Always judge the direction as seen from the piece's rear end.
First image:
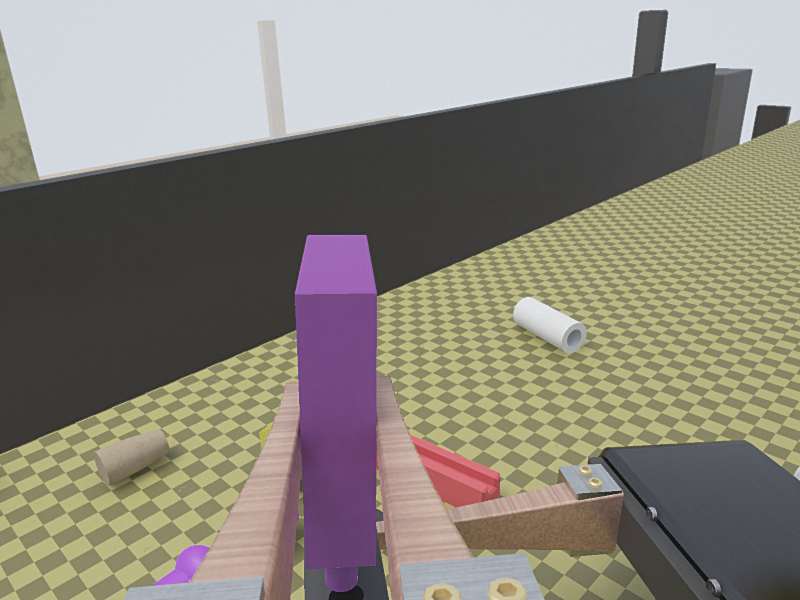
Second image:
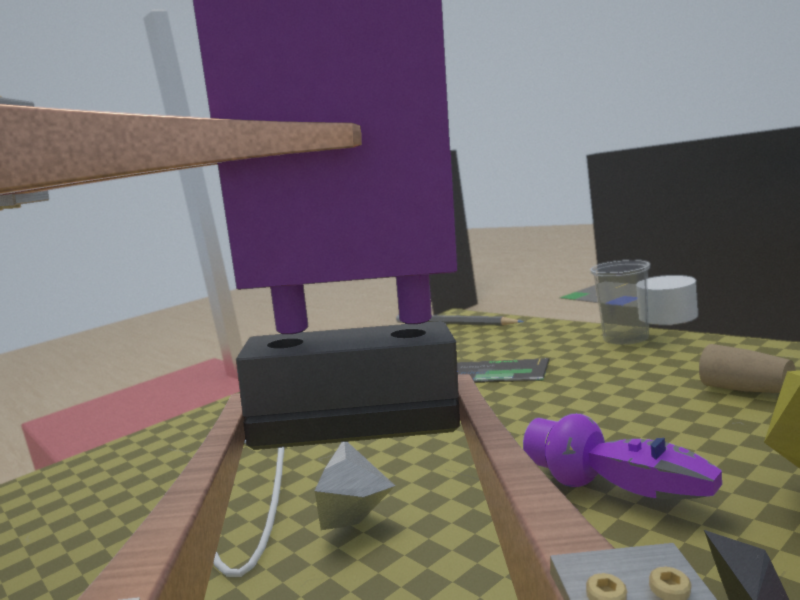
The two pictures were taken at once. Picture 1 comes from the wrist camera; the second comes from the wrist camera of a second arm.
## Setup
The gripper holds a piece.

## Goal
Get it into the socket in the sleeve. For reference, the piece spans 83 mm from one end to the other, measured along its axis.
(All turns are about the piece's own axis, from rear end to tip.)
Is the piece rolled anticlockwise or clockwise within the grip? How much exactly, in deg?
0°
